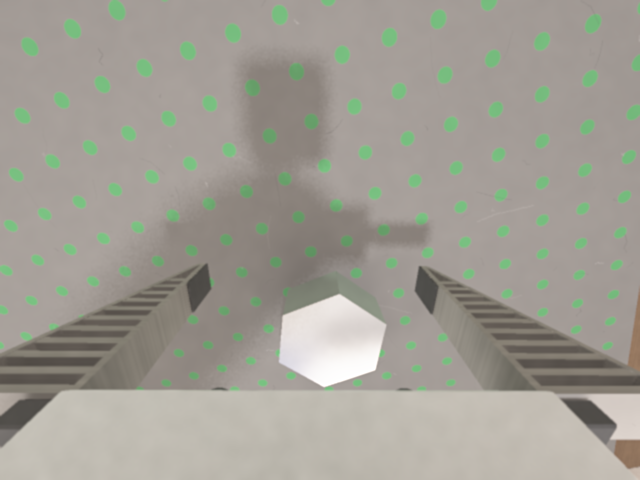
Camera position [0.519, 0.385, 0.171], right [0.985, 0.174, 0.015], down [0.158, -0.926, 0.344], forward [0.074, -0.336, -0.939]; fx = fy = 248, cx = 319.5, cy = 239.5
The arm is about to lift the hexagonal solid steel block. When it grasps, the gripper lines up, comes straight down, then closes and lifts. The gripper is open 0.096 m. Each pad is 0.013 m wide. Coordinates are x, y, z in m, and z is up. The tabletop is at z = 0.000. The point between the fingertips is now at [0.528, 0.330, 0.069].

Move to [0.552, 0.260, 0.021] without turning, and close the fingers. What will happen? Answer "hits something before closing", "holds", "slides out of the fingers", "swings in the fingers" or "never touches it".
holds

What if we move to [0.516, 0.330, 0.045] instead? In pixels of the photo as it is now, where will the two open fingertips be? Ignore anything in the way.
[204, 252] and [380, 255]

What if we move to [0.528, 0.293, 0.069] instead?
[208, 339] and [394, 340]
